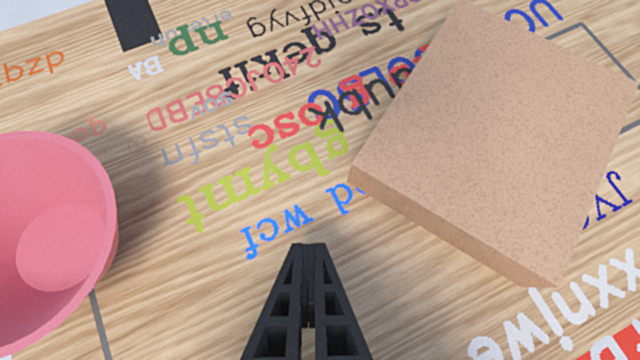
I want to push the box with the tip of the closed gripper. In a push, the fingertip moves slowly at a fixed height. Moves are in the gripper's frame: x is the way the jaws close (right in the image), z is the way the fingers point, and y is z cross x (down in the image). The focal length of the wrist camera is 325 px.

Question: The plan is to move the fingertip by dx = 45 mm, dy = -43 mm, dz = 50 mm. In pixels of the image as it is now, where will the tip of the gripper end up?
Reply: (397, 119)

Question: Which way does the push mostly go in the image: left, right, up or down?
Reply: up

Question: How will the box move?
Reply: It slides, and turns clockwise by about 20° (seen from above).

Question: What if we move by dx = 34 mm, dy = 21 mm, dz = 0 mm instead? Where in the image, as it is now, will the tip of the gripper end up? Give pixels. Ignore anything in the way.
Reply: (382, 286)

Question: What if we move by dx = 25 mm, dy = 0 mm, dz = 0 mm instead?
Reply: (366, 254)

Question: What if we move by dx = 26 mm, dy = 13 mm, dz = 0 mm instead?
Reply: (365, 275)
